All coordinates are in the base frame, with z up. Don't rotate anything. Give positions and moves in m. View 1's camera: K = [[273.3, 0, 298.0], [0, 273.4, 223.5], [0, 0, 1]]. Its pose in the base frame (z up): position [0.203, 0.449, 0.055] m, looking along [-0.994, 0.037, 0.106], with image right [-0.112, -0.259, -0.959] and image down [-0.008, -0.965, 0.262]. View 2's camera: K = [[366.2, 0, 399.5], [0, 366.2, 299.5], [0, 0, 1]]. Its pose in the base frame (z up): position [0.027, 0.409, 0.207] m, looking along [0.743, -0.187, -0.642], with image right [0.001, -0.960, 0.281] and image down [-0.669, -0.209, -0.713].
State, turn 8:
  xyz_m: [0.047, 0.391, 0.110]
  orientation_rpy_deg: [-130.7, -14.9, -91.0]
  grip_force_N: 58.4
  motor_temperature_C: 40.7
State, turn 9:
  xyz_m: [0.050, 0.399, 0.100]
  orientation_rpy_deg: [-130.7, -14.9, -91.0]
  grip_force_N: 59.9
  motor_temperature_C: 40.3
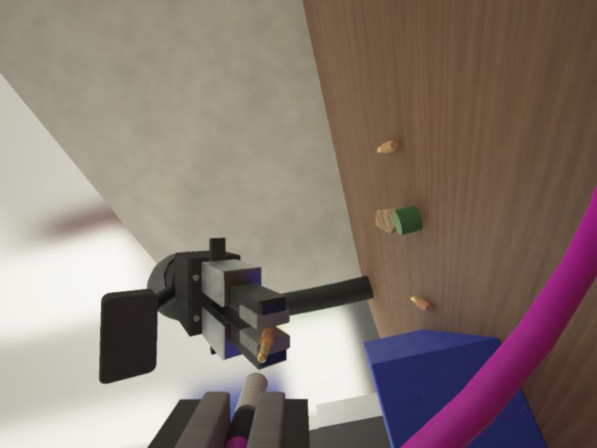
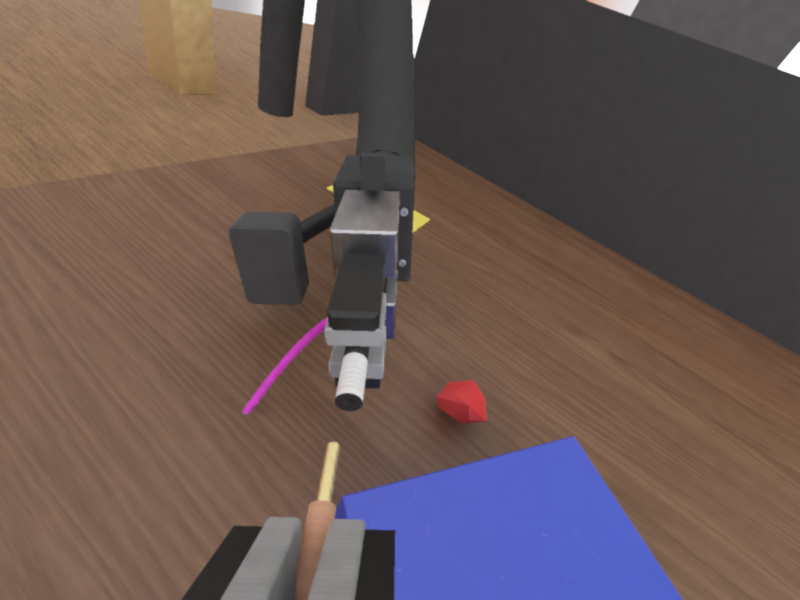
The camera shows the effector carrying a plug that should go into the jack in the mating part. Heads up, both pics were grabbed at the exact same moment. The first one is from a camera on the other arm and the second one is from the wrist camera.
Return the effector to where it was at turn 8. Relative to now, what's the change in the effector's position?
[-0.003, -0.008, 0.010]
